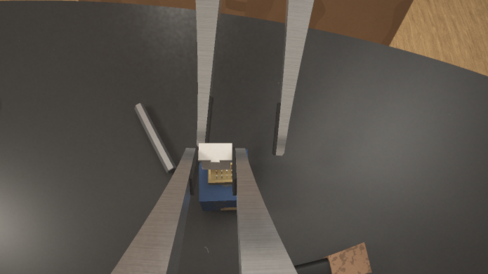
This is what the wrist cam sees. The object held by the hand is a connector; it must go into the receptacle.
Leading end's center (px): [216, 162]
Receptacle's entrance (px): [224, 172]
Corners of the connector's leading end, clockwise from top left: [202, 154], [230, 154], [230, 169], [202, 169]
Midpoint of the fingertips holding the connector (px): [215, 154]
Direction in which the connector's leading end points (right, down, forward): [0.00, 0.47, 0.88]
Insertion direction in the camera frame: [0.00, 0.47, 0.88]
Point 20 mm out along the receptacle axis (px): [223, 159]
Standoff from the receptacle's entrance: 16.4 mm
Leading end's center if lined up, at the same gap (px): [223, 161]
